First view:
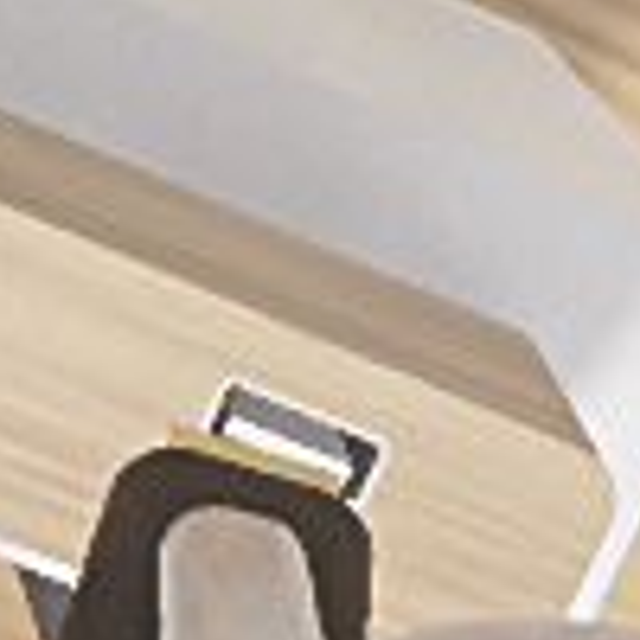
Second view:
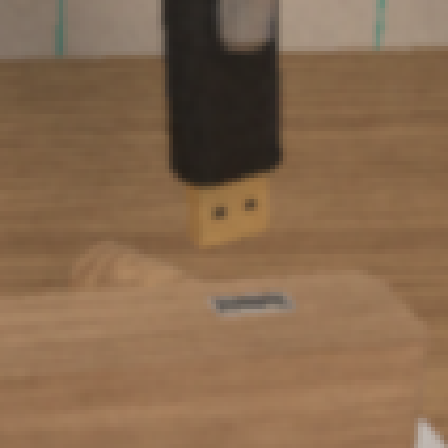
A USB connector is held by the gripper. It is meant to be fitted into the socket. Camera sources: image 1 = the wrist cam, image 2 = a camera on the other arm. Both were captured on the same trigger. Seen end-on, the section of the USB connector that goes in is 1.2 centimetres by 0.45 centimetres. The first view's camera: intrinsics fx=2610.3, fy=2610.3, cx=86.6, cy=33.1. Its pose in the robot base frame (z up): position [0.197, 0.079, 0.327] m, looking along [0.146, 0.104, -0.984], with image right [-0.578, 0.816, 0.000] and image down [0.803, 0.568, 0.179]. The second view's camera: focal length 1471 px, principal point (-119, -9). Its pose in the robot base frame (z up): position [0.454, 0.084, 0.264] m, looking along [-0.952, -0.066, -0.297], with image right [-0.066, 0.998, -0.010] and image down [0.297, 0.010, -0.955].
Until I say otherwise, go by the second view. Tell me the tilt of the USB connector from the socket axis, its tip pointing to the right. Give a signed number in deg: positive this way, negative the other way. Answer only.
5
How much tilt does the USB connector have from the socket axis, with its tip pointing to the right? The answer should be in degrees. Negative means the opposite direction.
5
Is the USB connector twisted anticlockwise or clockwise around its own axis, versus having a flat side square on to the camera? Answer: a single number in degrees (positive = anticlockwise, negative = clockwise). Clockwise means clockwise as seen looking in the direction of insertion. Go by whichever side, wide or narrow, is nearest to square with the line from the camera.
28
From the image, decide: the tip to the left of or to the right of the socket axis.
left
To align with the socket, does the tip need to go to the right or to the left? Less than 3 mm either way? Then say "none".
right
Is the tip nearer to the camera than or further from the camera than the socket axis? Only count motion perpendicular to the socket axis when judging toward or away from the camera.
nearer
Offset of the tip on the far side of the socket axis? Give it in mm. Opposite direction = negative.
-2
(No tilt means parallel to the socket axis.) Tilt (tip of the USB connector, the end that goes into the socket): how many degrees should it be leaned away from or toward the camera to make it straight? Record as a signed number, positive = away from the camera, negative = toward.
-5°
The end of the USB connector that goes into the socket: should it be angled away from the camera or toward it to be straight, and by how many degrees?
Toward the camera, 5°
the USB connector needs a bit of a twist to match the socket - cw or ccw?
cw
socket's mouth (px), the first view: (293, 443)
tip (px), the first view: (248, 476)
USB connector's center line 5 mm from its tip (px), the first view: (243, 502)
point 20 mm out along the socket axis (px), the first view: (317, 545)
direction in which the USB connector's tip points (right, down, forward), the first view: [0.13, -0.17, 0.98]
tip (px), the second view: (229, 233)
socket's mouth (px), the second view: (251, 303)
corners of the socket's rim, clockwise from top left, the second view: (209, 299), (282, 293), (294, 307), (220, 314)
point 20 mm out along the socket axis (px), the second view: (260, 189)
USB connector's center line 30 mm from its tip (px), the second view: (221, 61)
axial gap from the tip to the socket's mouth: 13 mm
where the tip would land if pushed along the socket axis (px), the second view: (224, 305)
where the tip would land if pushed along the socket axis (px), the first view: (237, 416)
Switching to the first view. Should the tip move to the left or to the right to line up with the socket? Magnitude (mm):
right, 4 mm
